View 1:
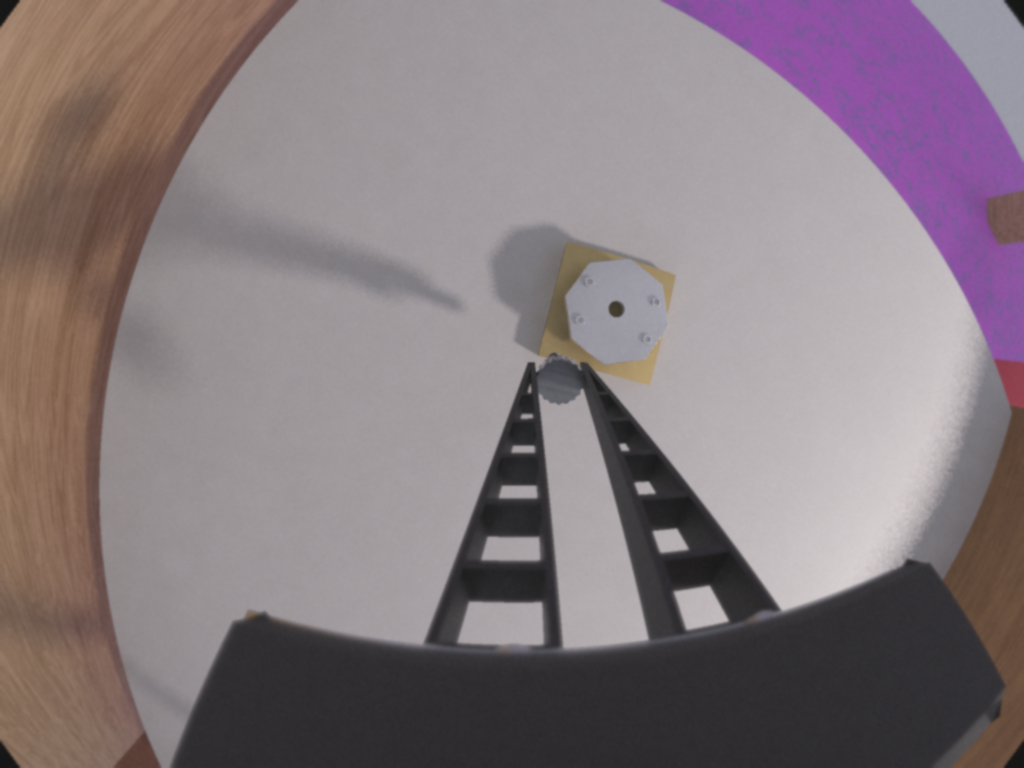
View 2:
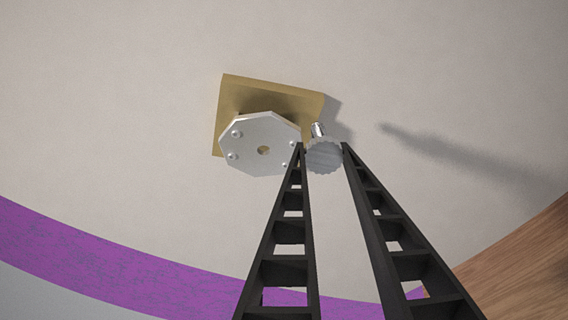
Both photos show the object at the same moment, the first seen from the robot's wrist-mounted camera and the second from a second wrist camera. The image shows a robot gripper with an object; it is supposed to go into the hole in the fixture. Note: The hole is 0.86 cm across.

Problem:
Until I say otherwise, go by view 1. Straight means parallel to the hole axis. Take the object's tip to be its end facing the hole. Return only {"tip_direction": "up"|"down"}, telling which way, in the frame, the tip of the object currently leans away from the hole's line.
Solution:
{"tip_direction": "up"}
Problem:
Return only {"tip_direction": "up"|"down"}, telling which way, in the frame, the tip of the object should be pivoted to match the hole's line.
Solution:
{"tip_direction": "down"}
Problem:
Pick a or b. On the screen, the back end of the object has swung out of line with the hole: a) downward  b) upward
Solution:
a
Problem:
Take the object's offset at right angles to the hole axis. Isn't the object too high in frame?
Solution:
No
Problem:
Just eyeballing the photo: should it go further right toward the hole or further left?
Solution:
It should go further right.
